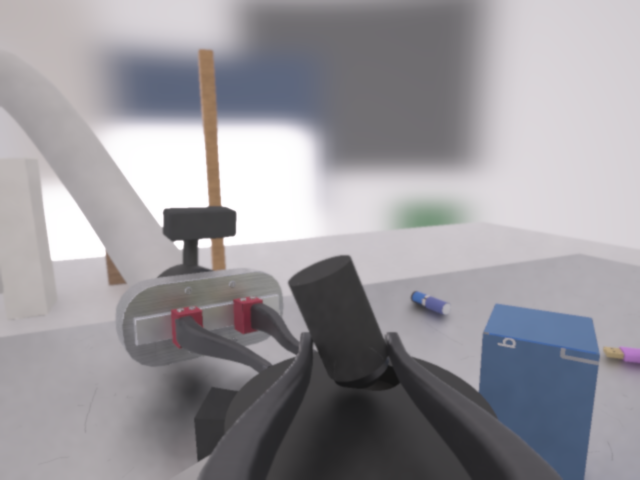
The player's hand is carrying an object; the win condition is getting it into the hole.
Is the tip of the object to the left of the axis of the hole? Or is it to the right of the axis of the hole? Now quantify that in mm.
3 mm left
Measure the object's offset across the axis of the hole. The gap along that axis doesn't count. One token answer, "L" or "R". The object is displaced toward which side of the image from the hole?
L
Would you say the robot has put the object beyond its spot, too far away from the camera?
No
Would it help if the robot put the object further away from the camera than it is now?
Yes
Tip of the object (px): [365, 380]
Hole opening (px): [373, 375]
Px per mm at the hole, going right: 2.4
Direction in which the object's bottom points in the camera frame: [0.38, 0.91, 0.18]
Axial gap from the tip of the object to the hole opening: 4 mm
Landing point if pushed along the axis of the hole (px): [365, 389]
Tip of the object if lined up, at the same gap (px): [373, 366]
